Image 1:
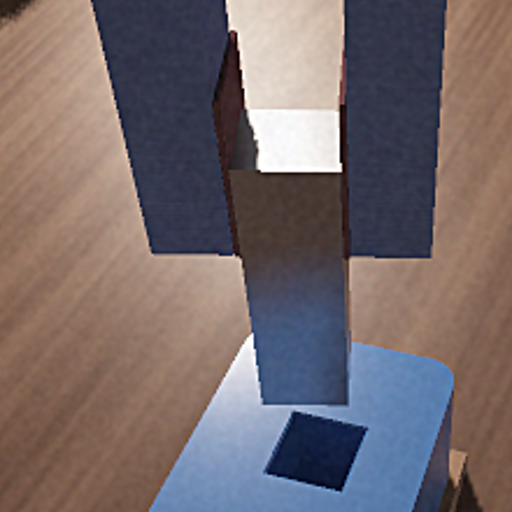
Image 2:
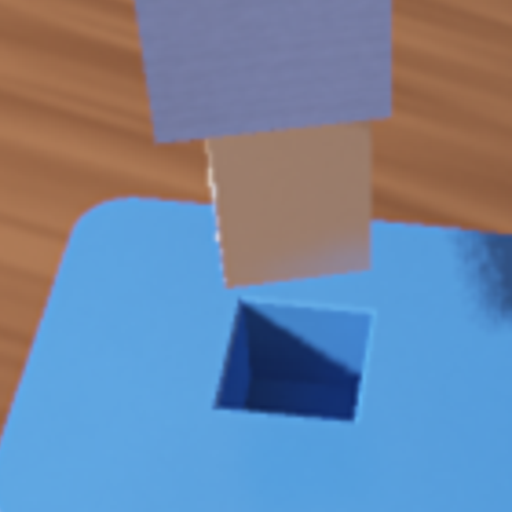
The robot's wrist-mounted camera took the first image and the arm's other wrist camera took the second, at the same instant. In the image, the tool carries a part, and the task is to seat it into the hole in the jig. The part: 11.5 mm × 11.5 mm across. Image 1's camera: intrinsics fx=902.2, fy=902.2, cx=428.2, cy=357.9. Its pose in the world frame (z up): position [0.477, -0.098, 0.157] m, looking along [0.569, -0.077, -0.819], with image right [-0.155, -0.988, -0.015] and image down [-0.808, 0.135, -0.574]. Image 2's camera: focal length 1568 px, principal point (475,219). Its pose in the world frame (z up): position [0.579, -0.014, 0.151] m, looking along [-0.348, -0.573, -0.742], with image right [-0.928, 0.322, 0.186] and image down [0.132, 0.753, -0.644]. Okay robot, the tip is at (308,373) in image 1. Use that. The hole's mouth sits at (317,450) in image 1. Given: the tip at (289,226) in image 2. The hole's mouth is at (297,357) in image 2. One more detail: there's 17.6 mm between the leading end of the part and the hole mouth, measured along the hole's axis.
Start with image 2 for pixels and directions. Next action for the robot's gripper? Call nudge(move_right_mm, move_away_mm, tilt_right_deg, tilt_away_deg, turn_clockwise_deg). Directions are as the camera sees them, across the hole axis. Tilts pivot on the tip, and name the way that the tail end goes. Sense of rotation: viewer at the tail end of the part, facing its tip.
nudge(0.0, 0.0, 0, -1, 17)
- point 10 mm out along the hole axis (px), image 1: (312,408)
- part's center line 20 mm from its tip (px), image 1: (299,264)
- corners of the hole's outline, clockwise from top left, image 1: (294,412), (366,429), (341,490), (265,472)
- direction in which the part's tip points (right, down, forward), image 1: [-0.04, 0.68, 0.73]
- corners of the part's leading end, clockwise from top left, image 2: (211,184), (349,167), (371,270), (225,289)
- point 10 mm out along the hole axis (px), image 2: (293,286)
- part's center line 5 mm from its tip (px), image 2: (286,183)
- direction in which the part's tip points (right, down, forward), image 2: [-0.04, 0.68, 0.73]
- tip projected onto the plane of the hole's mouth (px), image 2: (297,357)
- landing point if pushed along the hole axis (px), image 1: (317,450)
